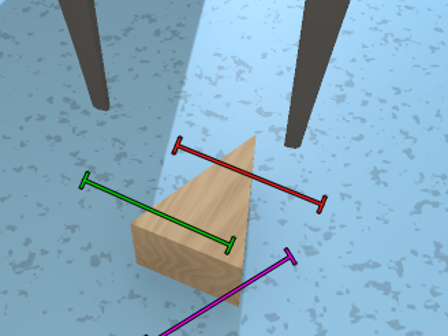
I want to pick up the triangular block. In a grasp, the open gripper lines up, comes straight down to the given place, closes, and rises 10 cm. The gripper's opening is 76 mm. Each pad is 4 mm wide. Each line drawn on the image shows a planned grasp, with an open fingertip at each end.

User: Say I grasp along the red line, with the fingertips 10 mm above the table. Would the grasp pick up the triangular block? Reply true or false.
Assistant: true
